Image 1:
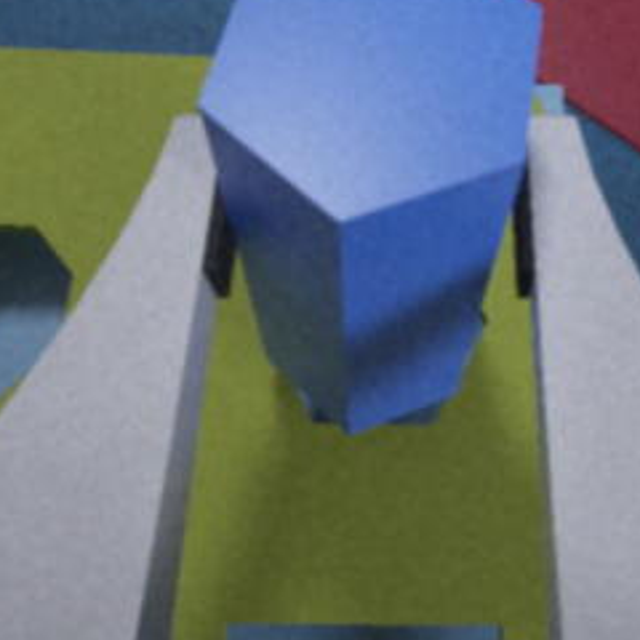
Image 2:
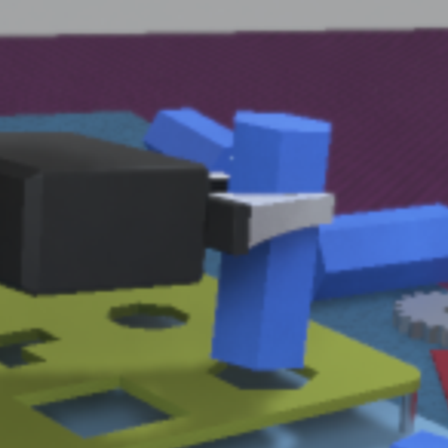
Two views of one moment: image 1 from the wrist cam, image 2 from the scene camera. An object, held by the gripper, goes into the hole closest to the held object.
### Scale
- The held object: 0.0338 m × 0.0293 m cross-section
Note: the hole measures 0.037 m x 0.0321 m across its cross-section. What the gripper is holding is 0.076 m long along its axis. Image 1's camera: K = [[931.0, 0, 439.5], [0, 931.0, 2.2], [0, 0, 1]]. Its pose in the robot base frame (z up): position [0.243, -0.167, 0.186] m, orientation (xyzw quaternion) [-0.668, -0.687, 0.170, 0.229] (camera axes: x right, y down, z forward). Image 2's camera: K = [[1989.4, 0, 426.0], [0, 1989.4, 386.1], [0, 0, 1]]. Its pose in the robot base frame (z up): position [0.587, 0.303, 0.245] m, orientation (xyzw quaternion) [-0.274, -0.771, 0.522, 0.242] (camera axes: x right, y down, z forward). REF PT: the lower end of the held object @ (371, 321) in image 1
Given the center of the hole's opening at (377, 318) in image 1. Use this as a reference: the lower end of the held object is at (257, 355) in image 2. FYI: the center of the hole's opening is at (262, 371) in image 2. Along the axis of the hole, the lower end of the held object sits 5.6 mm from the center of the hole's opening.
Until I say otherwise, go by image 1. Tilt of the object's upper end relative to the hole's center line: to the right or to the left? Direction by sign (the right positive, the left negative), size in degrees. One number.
-1

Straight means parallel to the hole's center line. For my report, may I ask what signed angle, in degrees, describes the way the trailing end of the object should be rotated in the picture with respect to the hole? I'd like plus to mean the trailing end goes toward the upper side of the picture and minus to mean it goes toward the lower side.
-4°

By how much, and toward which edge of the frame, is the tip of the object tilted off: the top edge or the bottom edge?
4° toward the bottom edge

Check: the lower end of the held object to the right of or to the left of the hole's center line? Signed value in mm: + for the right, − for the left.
-1

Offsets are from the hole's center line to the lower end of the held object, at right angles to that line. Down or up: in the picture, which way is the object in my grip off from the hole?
down

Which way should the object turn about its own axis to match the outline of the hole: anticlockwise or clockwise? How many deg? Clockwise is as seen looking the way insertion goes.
Clockwise, 21°

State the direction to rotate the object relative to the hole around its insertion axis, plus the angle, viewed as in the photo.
clockwise, 21°

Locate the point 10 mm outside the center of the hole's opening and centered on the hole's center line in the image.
(379, 301)

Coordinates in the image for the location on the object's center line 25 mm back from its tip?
(373, 261)

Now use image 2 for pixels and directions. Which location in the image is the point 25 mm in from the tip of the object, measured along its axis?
(265, 279)

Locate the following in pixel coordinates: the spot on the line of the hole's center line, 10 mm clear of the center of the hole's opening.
(264, 342)

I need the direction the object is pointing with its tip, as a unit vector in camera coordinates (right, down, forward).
[-0.13, 0.95, 0.27]

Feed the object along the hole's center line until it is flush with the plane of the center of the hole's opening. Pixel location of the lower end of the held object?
(256, 372)

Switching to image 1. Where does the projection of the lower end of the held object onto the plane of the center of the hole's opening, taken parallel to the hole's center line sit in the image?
(371, 330)

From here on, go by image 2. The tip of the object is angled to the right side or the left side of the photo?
It is angled to the left side.

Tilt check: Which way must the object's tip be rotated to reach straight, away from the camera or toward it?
The tip must be rotated 4° away from the camera.

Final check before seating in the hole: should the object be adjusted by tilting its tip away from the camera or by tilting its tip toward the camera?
It should be adjusted by tilting its tip 4° away from the camera.

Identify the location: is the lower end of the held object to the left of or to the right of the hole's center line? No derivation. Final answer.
Left

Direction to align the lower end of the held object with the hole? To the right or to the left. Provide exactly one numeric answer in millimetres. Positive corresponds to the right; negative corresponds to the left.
+2
